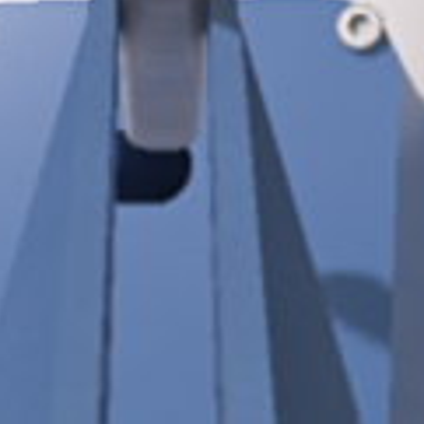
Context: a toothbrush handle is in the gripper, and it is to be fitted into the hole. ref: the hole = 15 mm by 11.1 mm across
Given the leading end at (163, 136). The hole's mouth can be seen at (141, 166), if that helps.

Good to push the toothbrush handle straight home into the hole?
No. Tilt the toothbrush handle's tail end 15° left and 4° down in the image, pivoting on its leading end. Roll it 4° clockwise, as seen from its tail end. Move the toothbrush handle 10.1 mm left and 2.6 mm up in the image. Then push it straight in.
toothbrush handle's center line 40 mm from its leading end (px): (163, 22)
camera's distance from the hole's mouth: 26.1 cm
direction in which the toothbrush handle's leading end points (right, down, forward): [0.00, 0.37, 0.93]
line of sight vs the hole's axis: 20°
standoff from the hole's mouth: 26.2 mm
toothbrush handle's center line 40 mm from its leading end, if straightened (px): (66, 50)
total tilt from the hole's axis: 15°
